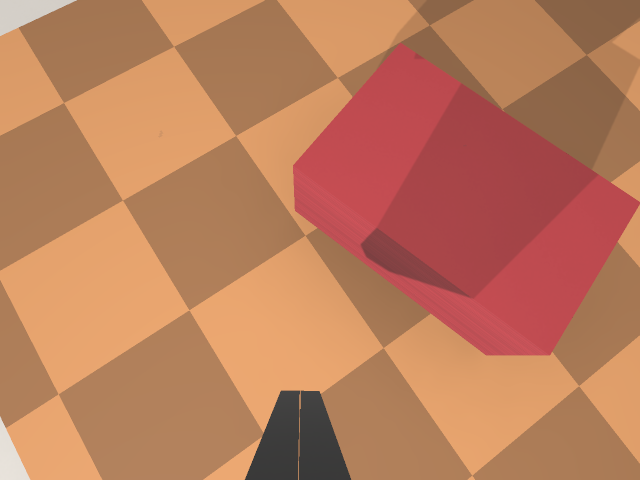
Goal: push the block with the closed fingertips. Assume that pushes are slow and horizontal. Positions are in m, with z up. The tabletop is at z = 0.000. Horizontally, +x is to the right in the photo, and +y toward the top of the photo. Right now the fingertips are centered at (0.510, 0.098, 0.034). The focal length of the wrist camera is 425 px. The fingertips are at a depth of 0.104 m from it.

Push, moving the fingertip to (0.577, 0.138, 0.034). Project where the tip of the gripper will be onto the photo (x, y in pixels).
(544, 250)

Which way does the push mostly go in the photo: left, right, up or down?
right

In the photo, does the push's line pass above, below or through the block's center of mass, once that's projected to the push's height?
Below it

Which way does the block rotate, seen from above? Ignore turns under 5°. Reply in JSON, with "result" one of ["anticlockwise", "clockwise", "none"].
{"result": "anticlockwise"}

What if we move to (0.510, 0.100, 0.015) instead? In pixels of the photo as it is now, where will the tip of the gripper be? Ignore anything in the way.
(300, 391)

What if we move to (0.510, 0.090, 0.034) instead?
(299, 438)
